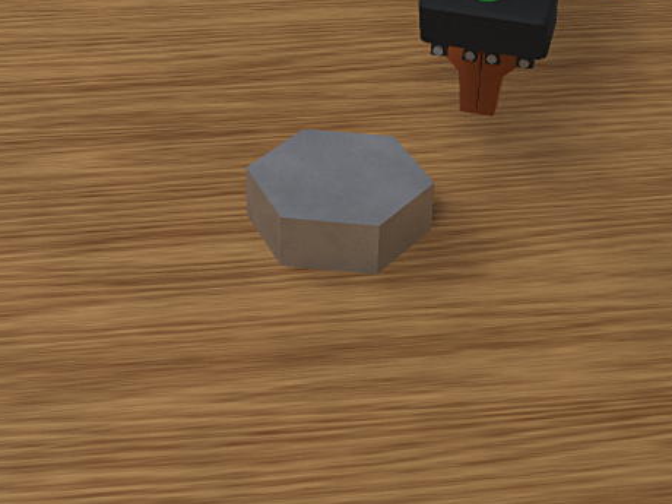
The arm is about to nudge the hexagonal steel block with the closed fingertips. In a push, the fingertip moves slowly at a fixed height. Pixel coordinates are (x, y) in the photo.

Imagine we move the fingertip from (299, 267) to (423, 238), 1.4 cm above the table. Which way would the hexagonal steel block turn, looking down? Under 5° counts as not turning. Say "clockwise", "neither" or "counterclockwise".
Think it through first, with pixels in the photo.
In the photo, it goes mostly right.
The center of mass is at (338, 198).
The push's line passes below the center of mass.
Pushing right, below the center of mass, turns it counterclockwise.
Answer: counterclockwise
